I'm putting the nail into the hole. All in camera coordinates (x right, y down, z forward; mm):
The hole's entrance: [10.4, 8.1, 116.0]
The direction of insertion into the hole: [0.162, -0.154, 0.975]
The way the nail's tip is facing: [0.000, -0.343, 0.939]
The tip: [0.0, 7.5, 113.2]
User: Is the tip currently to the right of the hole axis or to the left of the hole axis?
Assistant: Left

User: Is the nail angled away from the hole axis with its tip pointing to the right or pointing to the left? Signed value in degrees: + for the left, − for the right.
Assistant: 9

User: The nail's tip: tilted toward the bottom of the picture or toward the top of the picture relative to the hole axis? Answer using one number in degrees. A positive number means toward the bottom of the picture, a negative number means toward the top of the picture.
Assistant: -11

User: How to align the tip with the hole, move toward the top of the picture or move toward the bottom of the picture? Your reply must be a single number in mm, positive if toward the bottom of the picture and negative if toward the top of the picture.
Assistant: 1.1
